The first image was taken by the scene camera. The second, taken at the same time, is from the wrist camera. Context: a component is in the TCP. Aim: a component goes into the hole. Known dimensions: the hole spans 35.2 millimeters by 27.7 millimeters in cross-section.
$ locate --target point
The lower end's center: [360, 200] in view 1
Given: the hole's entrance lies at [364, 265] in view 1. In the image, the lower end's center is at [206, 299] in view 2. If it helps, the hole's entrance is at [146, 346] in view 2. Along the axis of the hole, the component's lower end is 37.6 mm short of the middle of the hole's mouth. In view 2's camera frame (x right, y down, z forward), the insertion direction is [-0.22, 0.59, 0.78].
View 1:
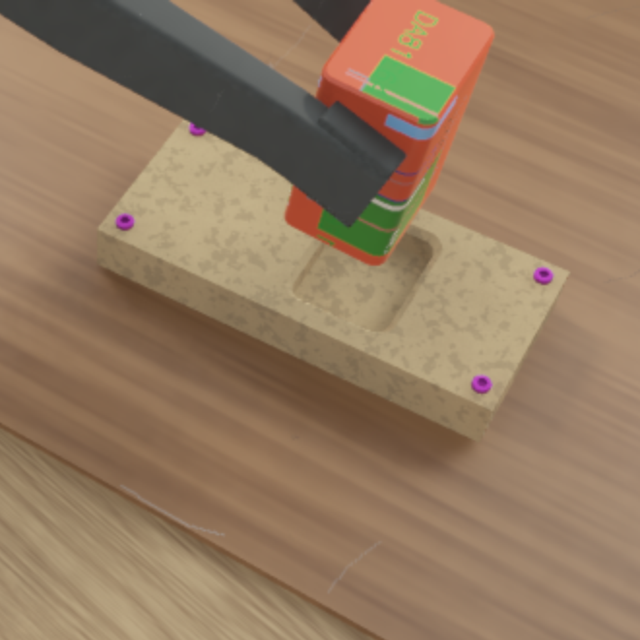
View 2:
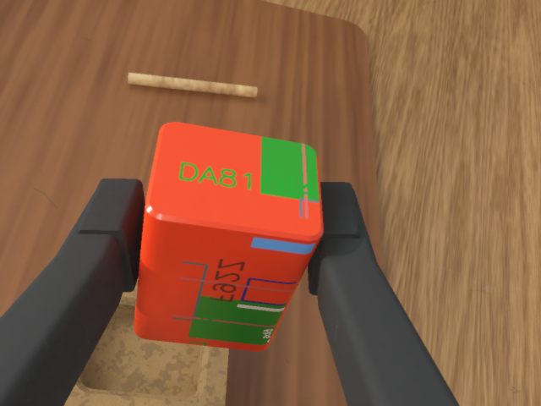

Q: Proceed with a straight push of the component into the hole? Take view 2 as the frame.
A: No. Tilt the component's back end 4° towards the camera, pivoting on its lower end. Shift the component 13.6 mm left. Then guide it straight in.

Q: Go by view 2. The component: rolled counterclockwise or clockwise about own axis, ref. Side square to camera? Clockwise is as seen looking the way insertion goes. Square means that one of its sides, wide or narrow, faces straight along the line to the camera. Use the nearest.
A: counterclockwise

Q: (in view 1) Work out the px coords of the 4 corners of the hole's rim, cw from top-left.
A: [346, 202], [440, 242], [383, 332], [287, 288]

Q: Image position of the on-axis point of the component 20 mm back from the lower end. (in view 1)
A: [379, 142]

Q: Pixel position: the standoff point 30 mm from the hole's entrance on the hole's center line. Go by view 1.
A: [383, 187]

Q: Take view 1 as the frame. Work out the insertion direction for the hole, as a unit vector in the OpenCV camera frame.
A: [0.01, 0.52, 0.86]

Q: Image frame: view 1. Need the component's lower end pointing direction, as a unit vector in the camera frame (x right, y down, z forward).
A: [-0.05, 0.48, 0.87]

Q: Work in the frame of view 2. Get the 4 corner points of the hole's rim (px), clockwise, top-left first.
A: [96, 298], [206, 311], [198, 396], [77, 385]

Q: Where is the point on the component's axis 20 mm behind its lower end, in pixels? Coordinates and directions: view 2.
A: [217, 256]

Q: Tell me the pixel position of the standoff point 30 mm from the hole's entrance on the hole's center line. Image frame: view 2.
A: [152, 302]

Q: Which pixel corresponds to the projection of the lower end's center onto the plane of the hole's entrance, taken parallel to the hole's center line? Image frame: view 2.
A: [189, 354]

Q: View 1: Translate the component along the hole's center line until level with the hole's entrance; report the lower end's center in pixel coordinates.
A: [338, 298]
